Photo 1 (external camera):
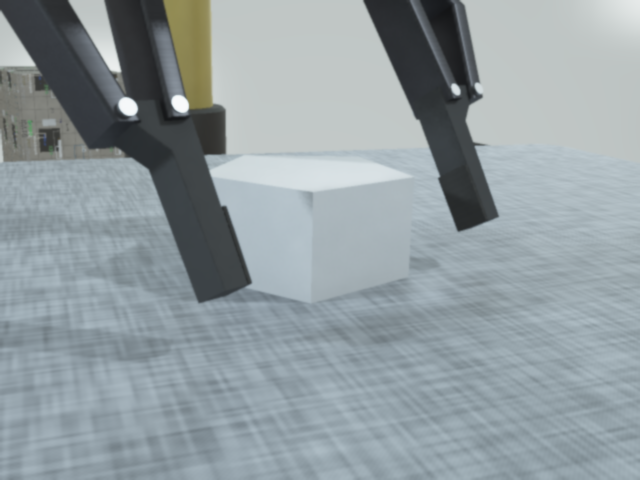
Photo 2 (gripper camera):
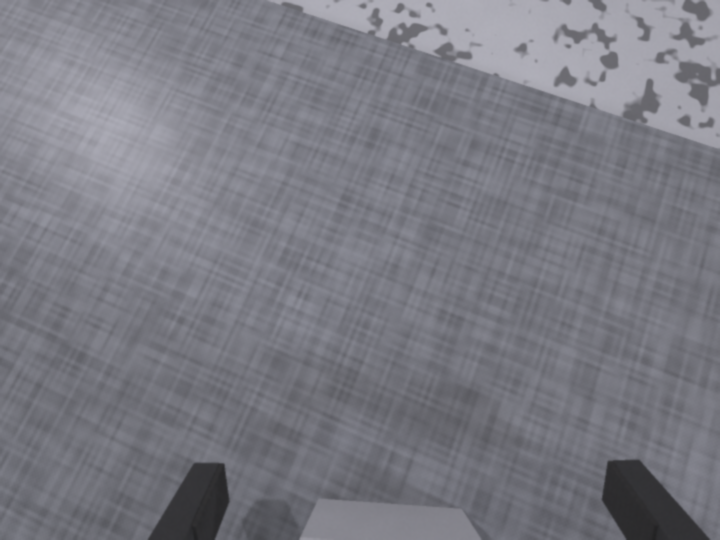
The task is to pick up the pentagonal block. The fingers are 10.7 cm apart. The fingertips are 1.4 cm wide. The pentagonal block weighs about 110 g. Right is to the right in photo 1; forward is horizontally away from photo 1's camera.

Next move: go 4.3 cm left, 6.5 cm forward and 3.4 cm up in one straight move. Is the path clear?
Yes.
